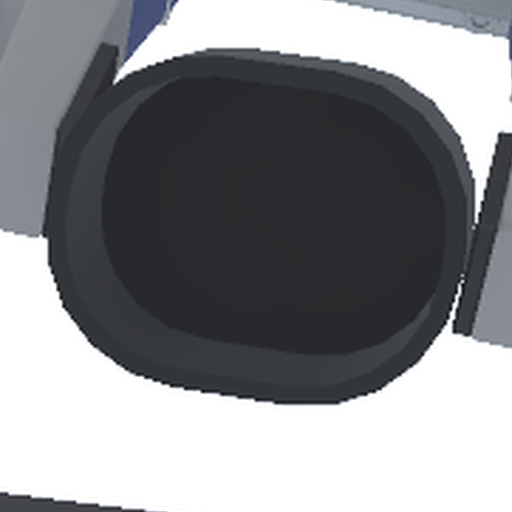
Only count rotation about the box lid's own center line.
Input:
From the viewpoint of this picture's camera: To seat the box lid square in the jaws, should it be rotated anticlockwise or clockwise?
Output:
clockwise
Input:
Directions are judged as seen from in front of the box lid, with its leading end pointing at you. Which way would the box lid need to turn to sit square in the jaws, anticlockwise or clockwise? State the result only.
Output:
clockwise
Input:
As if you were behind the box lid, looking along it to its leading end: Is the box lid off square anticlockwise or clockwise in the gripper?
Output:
clockwise
